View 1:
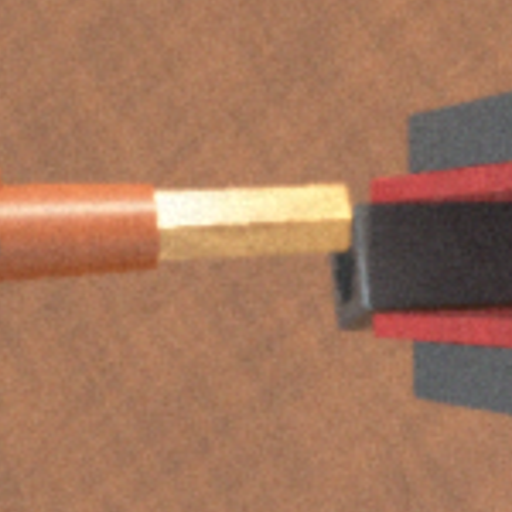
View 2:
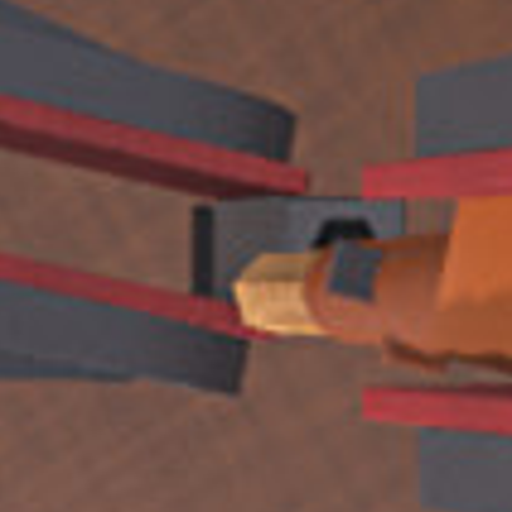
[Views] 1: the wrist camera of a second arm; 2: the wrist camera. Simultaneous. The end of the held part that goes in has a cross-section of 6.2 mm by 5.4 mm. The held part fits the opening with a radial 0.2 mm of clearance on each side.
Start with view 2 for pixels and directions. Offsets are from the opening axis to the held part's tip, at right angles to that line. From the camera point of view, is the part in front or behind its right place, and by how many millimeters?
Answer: In front, 6.8 mm

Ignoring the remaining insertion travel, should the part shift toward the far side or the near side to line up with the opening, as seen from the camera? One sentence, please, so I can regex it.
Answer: It should shift toward the far side.

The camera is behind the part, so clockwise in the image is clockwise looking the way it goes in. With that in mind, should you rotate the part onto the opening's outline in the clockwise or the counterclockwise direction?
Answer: Rotate it in the counterclockwise direction.

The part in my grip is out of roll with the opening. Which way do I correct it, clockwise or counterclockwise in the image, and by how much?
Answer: Counterclockwise, by 14°.

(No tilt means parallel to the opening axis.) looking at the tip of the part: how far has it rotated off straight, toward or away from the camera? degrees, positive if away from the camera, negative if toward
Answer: -2°

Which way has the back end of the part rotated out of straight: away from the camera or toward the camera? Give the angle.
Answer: Away from the camera, 2°

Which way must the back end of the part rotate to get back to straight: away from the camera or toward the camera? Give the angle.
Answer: Toward the camera, 2°

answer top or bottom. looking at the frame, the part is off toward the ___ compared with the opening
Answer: bottom
